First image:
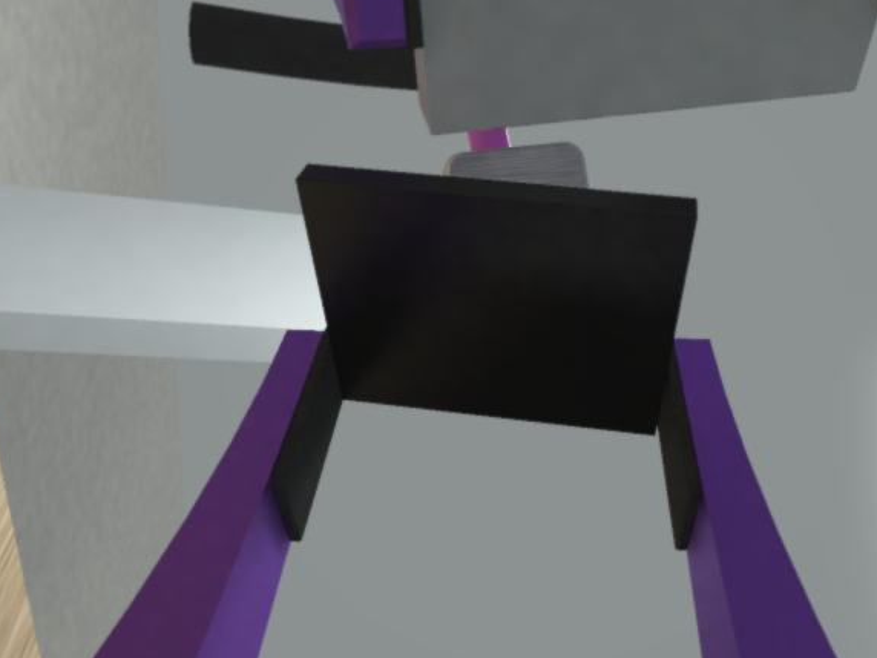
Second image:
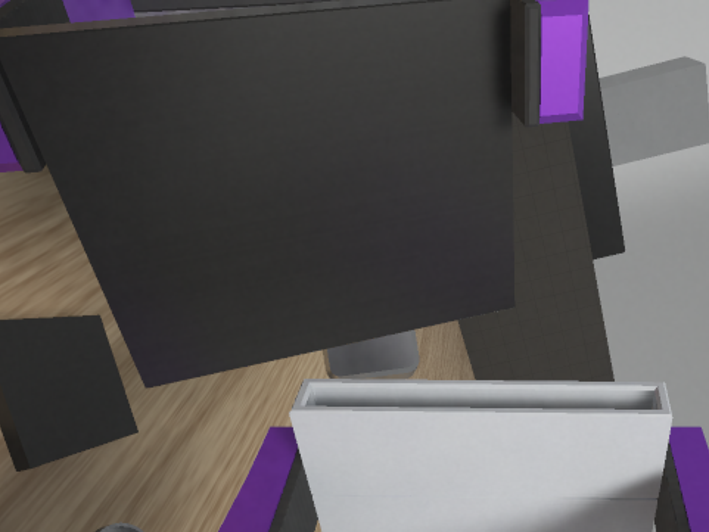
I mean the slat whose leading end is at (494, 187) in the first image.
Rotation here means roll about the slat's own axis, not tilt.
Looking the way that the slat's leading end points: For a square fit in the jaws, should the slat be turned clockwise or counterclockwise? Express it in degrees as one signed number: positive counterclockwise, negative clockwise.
-7
